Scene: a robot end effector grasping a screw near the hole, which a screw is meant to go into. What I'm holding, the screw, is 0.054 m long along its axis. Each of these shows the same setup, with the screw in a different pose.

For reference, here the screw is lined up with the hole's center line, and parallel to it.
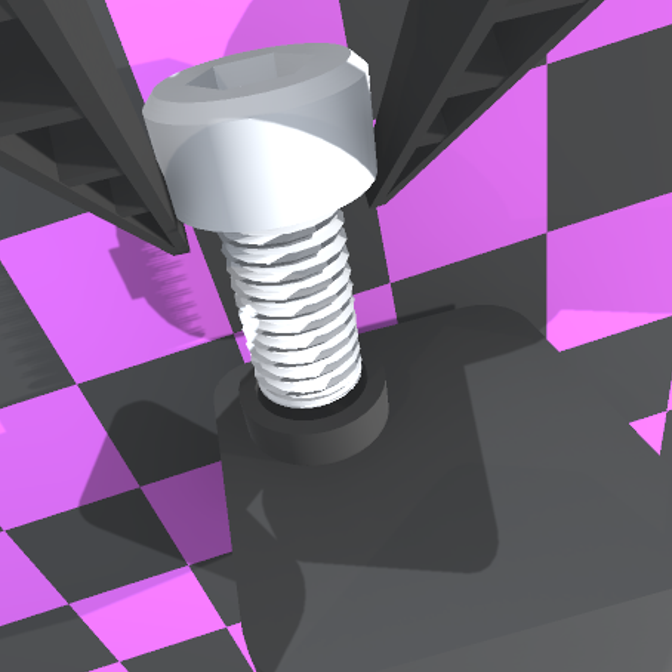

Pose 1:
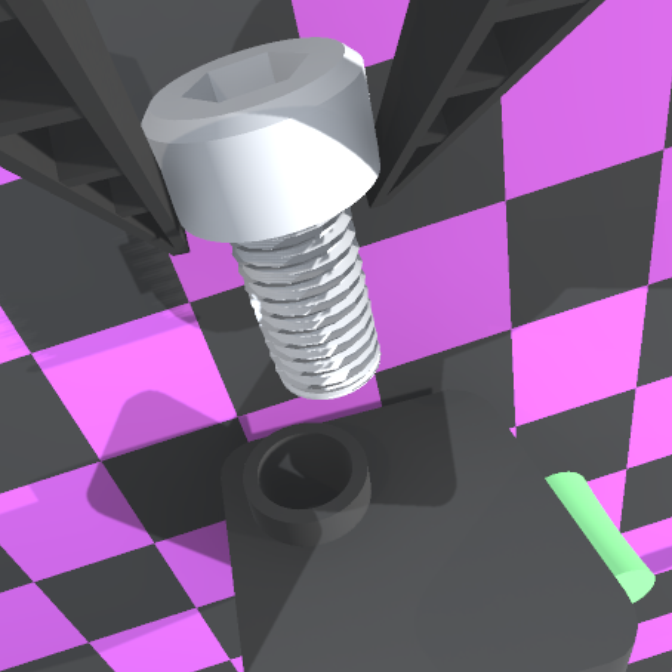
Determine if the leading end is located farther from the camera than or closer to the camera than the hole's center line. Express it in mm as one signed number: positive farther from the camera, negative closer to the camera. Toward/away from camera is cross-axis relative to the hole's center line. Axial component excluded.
-2.0
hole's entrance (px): (304, 468)
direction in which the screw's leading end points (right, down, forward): [0.26, 0.76, 0.59]

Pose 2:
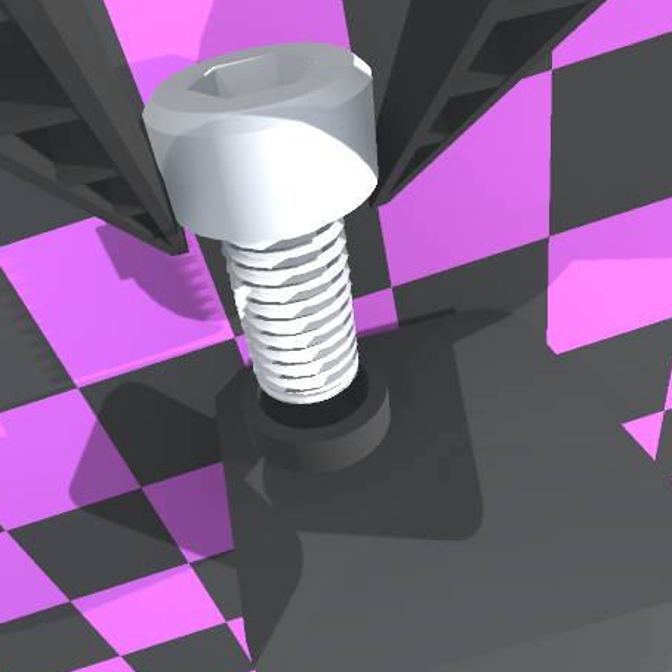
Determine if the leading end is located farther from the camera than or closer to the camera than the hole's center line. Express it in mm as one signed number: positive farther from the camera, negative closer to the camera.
2.6
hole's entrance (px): (312, 386)
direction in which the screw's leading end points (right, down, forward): [0.17, 0.78, 0.60]

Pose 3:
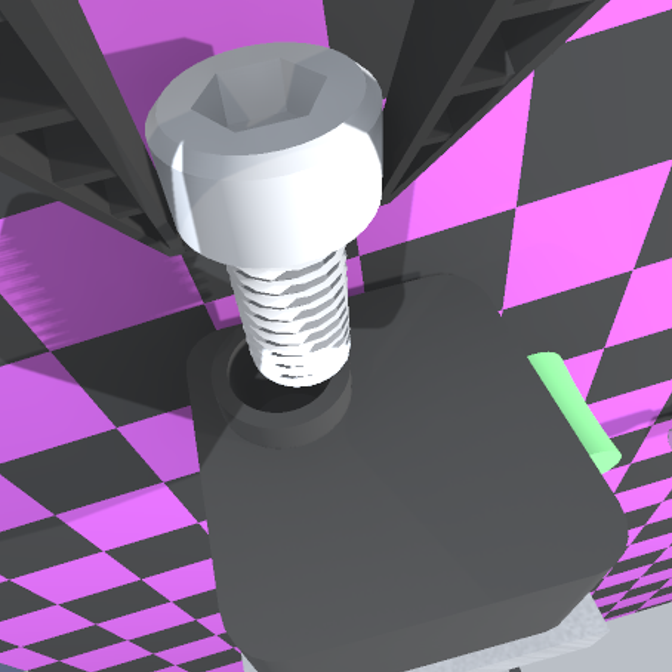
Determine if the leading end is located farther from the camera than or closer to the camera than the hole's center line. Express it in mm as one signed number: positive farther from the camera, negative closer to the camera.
2.3
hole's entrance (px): (280, 366)
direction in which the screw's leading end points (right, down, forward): [0.13, 0.65, 0.75]

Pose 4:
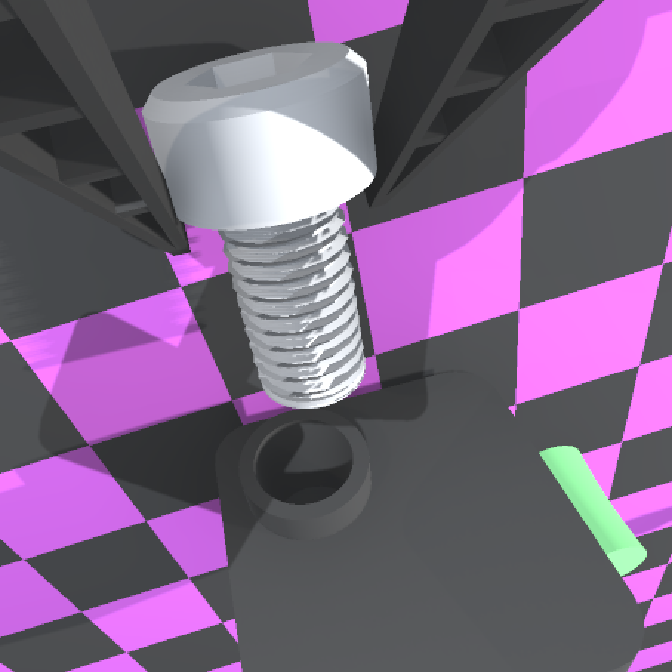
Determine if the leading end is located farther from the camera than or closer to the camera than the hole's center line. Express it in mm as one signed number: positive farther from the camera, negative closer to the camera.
0.4
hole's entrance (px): (302, 459)
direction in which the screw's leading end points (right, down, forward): [0.19, 0.82, 0.54]

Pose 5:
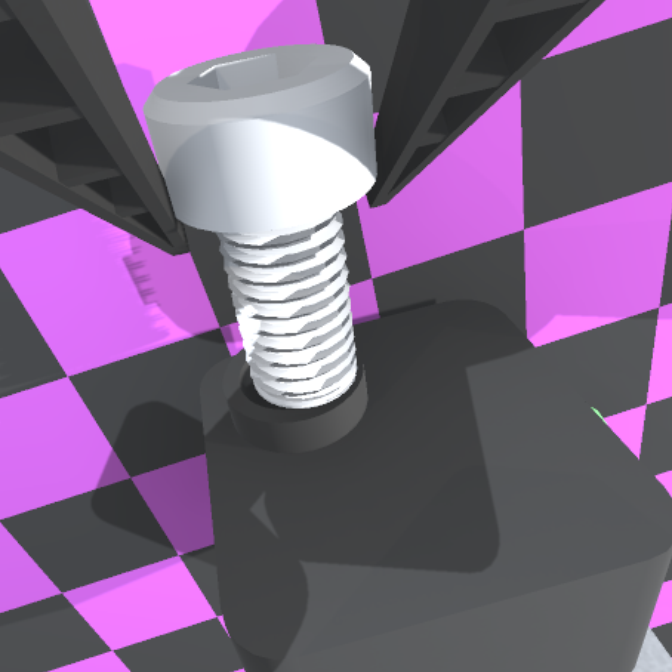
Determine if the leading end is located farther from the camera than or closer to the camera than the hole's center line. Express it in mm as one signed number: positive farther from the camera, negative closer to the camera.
-4.1
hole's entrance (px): (292, 370)
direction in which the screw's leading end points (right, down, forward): [0.16, 0.81, 0.56]

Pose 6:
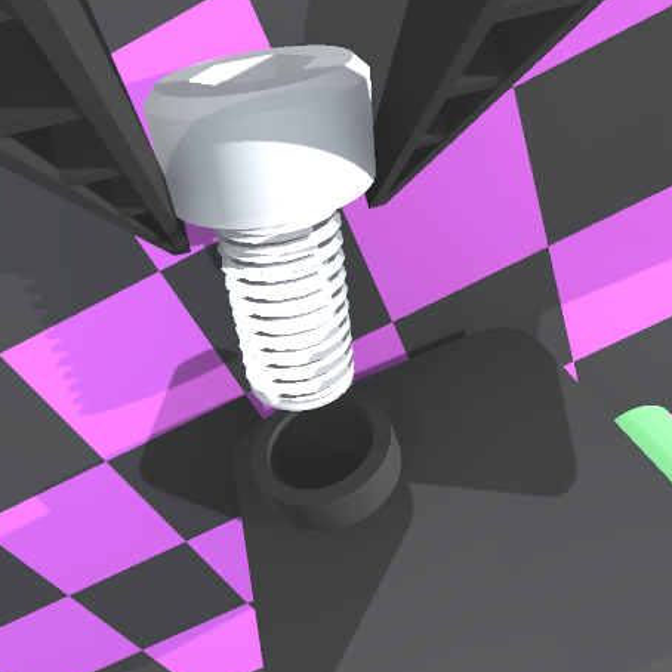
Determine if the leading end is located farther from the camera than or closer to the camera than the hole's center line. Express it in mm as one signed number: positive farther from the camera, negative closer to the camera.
5.0
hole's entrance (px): (319, 441)
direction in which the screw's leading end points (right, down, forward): [0.15, 0.83, 0.54]

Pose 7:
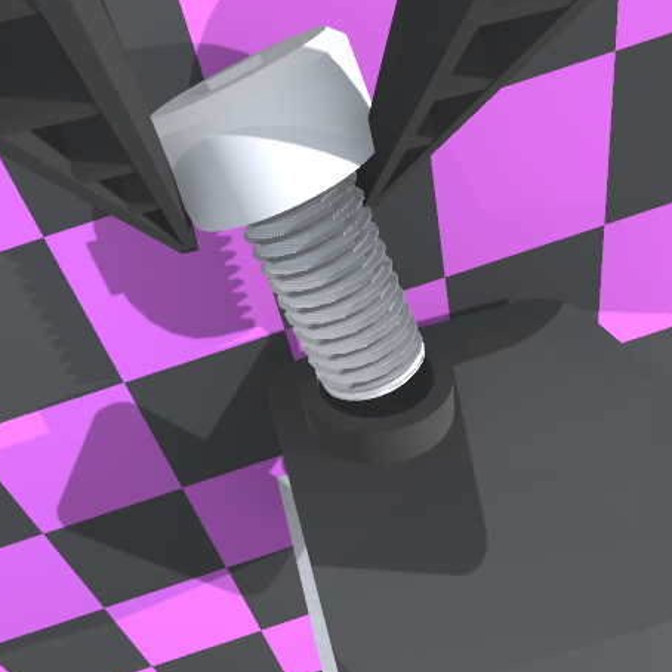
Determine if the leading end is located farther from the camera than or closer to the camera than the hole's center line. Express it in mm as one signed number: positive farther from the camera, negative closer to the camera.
0.0
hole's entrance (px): (374, 375)
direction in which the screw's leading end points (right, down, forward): [0.42, 0.79, 0.44]
